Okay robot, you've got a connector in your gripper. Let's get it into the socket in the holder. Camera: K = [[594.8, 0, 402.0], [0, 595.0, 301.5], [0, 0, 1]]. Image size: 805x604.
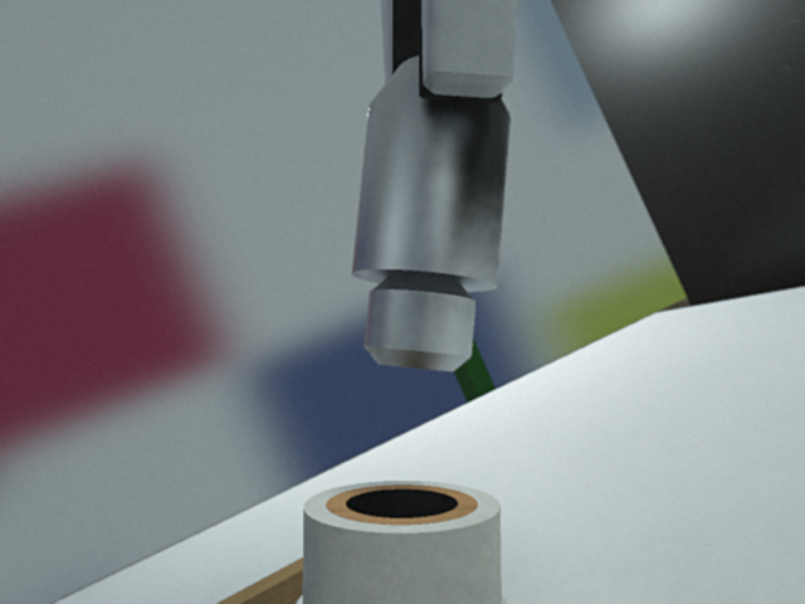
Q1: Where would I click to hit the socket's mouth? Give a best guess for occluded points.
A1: (401, 502)
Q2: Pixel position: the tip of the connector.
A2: (416, 367)
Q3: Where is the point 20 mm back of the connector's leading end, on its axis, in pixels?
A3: (427, 245)
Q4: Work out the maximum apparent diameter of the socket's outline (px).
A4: 113
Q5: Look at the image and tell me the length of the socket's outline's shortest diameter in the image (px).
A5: 30
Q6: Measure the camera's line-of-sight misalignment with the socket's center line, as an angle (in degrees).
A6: 76
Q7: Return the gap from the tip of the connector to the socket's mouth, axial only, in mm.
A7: 20.7
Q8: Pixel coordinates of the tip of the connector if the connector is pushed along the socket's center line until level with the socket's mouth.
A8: (416, 499)
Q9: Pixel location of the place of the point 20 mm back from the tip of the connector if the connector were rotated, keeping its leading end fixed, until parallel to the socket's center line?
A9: (415, 244)
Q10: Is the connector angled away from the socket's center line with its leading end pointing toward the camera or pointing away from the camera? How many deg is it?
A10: 1° toward
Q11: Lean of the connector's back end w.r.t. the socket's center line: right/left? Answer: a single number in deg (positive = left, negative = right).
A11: -6
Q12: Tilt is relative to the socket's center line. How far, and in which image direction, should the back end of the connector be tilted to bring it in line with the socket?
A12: 6° to the left
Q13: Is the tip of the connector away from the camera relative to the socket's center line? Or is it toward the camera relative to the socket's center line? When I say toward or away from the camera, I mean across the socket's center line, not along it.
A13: Away
